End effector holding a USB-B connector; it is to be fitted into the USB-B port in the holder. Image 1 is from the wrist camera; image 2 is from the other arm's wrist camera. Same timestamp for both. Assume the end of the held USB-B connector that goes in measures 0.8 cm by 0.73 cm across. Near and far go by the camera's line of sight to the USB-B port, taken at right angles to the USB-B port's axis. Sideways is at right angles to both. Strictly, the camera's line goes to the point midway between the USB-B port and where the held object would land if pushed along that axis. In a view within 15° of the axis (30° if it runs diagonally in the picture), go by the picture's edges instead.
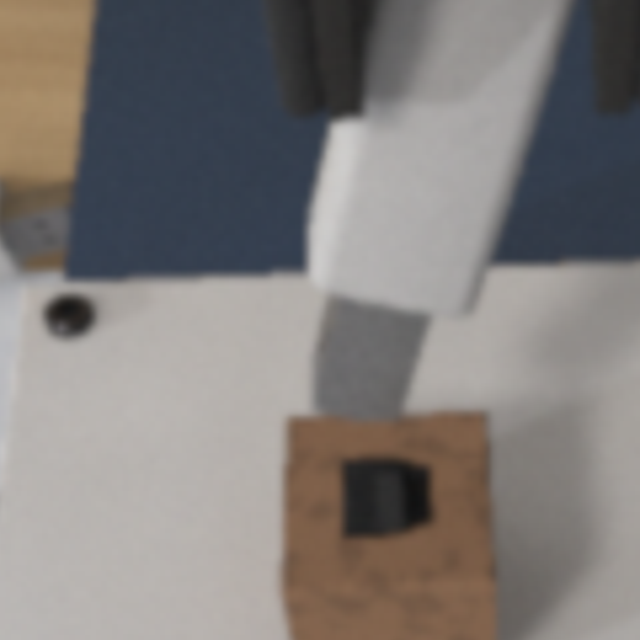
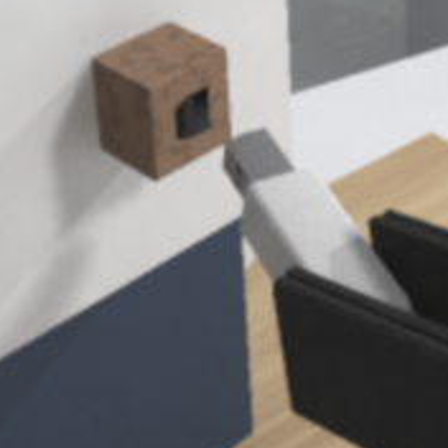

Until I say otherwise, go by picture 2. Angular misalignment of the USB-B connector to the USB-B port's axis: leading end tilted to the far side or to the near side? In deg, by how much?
3 degrees to the far side
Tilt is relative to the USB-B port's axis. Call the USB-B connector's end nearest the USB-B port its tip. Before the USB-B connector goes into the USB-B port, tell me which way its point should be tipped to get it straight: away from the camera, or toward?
Toward
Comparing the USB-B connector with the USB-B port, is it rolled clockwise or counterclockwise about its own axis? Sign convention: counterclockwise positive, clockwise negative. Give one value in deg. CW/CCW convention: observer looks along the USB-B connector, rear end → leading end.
-1
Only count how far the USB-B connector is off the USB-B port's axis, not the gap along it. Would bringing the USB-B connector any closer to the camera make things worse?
No
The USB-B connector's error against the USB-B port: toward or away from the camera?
Away
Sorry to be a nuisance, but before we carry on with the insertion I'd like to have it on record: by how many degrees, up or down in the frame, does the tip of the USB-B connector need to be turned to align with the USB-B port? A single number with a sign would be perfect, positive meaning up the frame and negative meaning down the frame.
-21°
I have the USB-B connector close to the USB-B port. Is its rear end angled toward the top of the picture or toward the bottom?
Bottom
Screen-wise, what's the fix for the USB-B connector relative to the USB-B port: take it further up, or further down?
Take it further up on the screen.
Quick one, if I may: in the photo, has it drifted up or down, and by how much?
Down, 0.9 mm
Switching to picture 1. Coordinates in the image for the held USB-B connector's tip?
(355, 392)
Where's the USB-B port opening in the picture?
(387, 496)
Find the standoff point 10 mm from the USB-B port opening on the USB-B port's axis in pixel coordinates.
(379, 421)
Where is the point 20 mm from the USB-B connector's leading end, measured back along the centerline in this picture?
(416, 175)
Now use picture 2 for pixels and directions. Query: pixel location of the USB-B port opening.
(192, 115)
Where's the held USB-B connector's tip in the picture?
(242, 149)
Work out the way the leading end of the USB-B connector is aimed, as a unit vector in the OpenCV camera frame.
[-0.39, -0.55, 0.74]
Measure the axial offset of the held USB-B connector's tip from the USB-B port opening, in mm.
10.0
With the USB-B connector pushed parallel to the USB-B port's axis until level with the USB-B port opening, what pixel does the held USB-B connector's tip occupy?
(202, 126)
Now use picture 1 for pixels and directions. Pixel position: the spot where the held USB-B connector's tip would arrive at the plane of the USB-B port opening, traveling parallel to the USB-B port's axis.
(364, 468)
